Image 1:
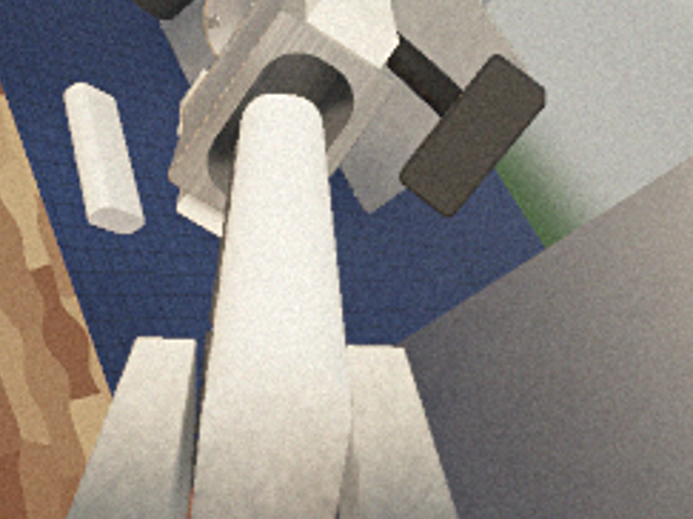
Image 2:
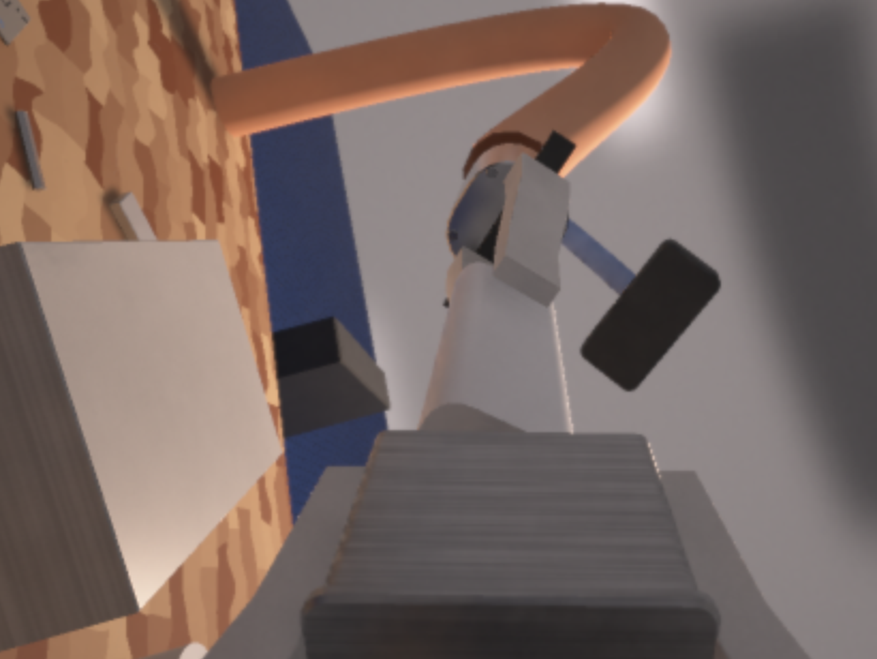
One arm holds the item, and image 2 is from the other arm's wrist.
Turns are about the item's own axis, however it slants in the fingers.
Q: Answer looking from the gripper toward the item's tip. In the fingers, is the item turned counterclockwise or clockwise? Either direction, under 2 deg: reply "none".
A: clockwise
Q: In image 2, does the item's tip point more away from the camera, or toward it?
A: toward
